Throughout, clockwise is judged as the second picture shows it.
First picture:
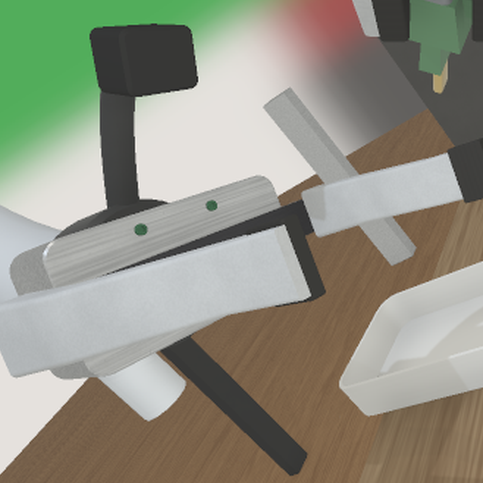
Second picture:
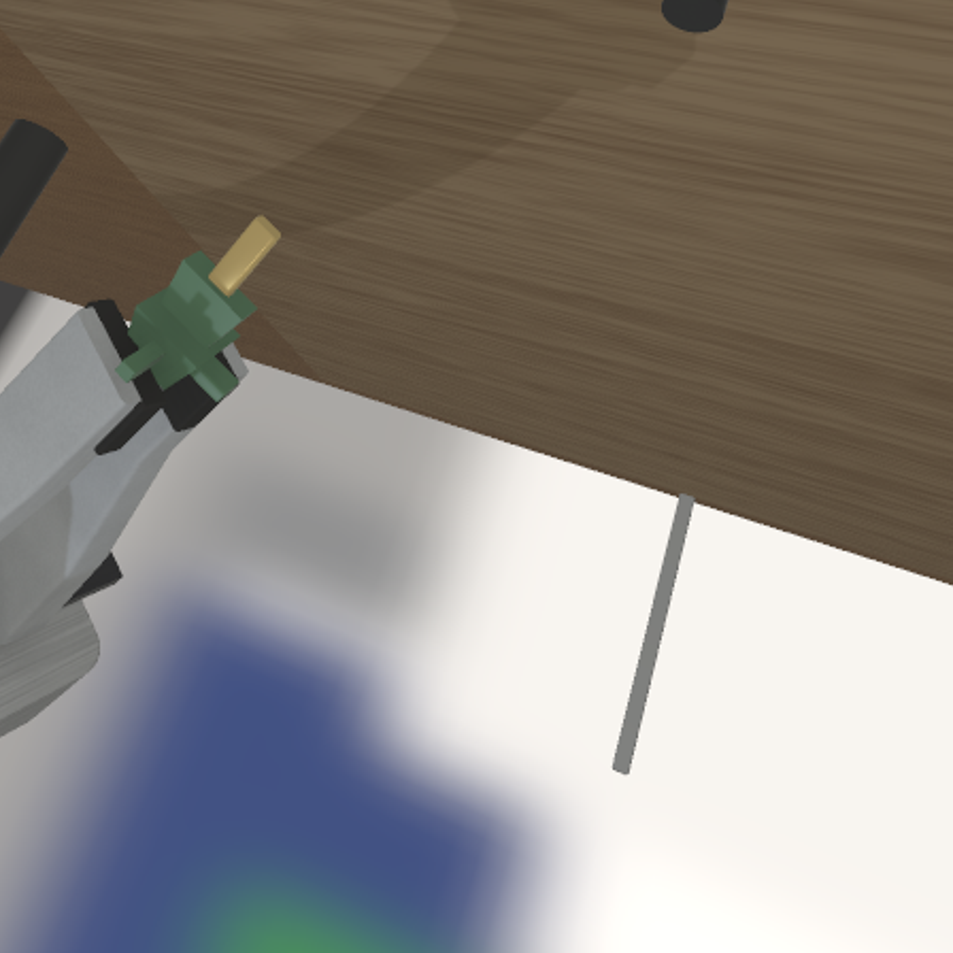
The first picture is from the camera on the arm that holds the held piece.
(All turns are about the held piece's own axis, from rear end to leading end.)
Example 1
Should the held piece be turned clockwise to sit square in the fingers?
Yes
